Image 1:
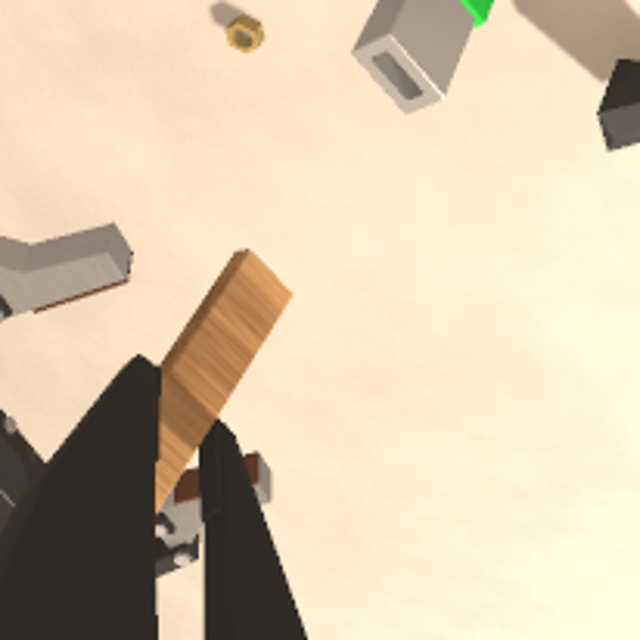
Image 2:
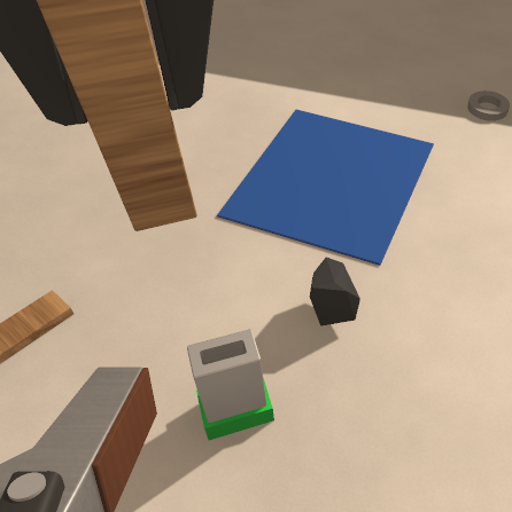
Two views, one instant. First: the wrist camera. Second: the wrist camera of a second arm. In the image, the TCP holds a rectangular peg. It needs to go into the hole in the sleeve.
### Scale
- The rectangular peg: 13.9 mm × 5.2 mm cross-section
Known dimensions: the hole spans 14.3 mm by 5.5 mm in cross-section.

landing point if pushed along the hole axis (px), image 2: [207, 368]
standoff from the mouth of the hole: 66.6 mm
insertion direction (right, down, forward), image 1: [0.41, -0.76, 0.50]
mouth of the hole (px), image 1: [397, 76]
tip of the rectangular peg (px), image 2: [164, 215]
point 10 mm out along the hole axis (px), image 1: [385, 103]
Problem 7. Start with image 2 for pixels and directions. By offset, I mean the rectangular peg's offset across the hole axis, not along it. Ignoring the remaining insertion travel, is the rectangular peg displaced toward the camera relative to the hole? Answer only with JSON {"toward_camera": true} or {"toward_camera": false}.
{"toward_camera": true}
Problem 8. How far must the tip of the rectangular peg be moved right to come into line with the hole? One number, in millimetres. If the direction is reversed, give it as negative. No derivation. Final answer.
5.9
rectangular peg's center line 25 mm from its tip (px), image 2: [137, 134]
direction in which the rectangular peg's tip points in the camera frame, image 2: [-0.06, 0.52, 0.85]
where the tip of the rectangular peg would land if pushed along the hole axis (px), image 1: [368, 64]
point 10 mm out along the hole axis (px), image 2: [219, 334]
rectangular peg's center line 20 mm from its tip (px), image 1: [213, 352]
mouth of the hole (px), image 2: [223, 352]
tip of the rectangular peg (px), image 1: [264, 273]
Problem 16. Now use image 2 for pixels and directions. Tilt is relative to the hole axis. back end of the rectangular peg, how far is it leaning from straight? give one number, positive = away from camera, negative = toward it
-9°
